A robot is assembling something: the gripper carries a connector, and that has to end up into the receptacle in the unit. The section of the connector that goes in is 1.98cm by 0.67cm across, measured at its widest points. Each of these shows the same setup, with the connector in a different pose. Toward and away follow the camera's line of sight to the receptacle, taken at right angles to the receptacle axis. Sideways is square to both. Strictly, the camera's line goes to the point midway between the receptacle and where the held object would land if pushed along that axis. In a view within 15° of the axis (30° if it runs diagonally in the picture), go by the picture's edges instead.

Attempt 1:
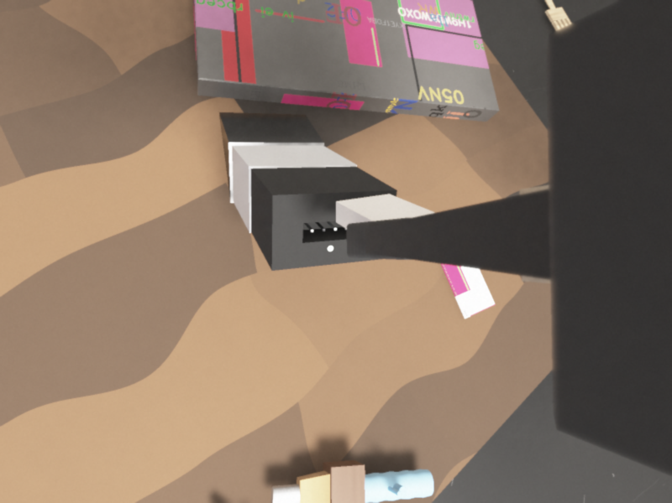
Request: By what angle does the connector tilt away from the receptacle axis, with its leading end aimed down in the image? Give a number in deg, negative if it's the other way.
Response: +3
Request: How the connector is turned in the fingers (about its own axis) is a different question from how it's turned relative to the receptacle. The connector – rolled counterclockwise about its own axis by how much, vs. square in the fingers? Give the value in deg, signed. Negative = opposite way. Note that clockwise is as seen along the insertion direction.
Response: +8
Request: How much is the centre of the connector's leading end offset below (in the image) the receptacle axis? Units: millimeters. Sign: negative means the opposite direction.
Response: -10
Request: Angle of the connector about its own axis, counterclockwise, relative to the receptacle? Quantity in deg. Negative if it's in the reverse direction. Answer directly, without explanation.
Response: +3
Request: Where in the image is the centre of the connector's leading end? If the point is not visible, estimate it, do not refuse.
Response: [362, 207]
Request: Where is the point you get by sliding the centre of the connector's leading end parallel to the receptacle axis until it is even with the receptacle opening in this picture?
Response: [353, 200]
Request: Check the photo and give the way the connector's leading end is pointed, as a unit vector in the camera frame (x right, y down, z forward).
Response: [-0.46, -0.34, 0.82]

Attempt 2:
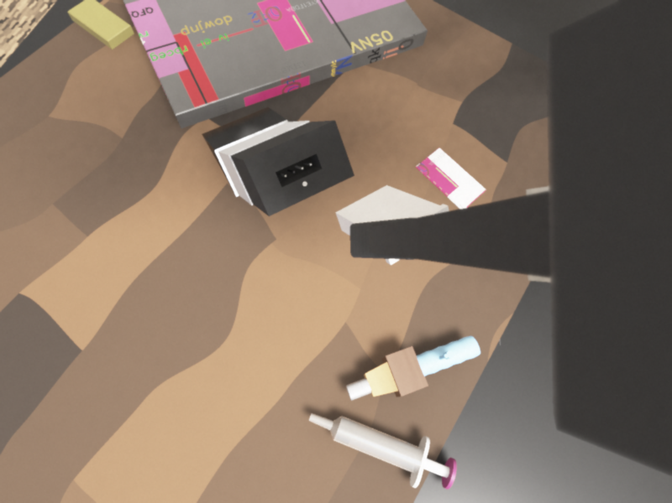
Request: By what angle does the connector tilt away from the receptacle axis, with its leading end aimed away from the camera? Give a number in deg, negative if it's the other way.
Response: -7
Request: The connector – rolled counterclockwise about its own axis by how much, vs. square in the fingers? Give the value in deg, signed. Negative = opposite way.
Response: +28
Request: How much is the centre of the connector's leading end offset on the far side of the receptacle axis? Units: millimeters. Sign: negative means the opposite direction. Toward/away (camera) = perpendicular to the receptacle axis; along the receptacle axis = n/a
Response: +5
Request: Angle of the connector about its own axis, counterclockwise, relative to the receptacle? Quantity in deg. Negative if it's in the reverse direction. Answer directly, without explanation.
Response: +1
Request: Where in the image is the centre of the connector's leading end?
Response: [364, 207]
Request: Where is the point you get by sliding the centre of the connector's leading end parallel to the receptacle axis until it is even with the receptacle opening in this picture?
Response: [306, 186]
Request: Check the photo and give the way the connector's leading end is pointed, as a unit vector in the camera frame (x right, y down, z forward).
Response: [-0.46, -0.34, 0.82]

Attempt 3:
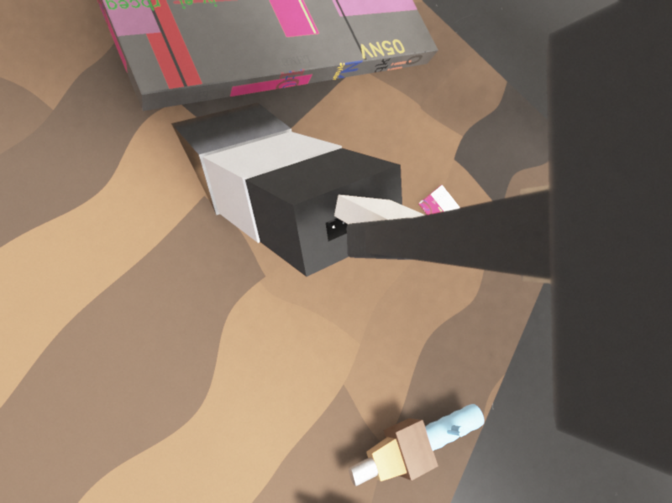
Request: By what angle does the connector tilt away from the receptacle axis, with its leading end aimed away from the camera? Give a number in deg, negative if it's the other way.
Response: +8
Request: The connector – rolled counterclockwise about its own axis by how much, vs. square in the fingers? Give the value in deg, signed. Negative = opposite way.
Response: -4
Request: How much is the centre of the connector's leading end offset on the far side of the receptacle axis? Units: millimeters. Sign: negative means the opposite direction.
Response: -4
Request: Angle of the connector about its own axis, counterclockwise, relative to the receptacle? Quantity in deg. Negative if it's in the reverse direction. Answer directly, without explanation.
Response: -22
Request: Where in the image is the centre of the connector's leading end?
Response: [362, 207]
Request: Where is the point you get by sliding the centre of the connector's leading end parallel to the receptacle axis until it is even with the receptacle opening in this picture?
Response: [350, 202]
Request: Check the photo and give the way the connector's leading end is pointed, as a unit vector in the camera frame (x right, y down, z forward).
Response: [-0.46, -0.34, 0.82]

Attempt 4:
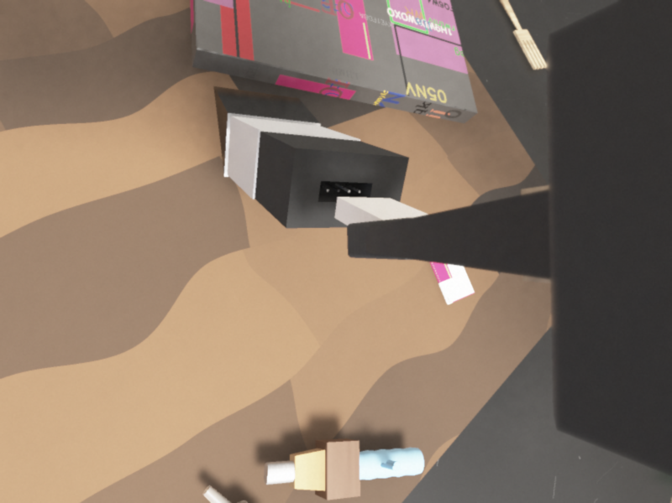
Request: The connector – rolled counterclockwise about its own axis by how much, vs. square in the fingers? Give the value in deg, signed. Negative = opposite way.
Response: 0
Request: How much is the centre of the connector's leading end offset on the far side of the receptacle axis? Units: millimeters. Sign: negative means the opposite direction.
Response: +1
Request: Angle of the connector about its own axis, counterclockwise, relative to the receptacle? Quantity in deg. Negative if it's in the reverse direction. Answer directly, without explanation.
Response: 0
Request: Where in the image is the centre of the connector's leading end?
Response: [362, 207]
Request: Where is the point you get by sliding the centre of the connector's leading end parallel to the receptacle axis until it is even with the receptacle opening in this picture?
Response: [345, 197]
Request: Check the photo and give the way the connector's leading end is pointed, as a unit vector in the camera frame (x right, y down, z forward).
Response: [-0.46, -0.34, 0.82]
